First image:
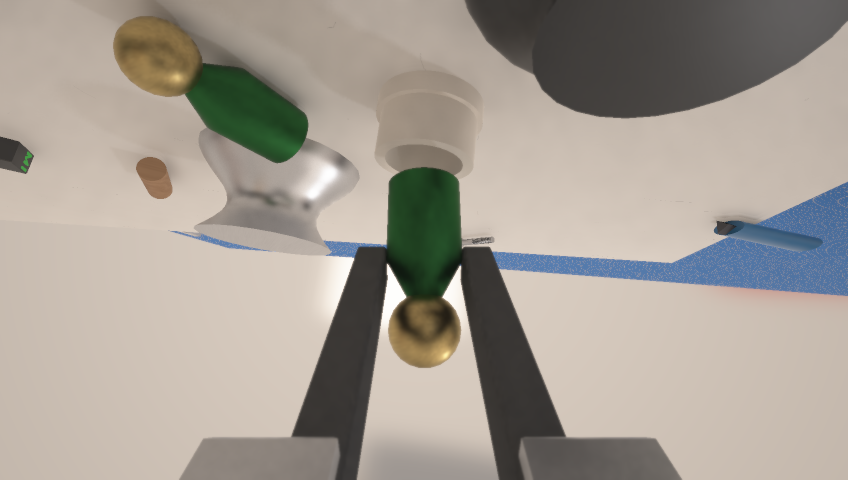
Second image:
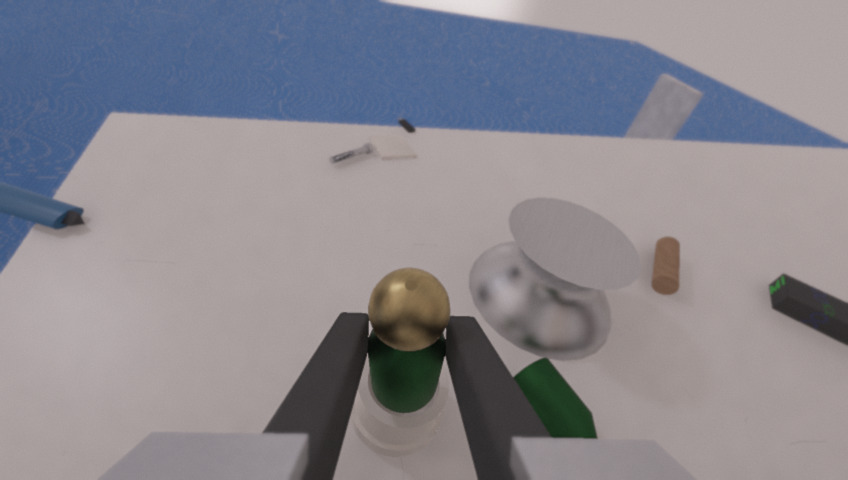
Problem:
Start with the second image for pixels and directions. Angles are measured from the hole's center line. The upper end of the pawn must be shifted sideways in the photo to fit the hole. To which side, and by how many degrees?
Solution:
Right, 5°
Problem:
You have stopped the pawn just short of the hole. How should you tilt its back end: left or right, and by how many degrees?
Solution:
Right, 5°
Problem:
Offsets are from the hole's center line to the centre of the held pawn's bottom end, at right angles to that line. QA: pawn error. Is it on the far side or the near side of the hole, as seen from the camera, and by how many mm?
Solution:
Near side, 5.0 mm
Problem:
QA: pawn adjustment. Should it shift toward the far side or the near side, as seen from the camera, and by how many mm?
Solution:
Far side, 5.0 mm
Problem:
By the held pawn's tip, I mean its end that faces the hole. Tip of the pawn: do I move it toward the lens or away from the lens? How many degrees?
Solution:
Toward the lens, 8°
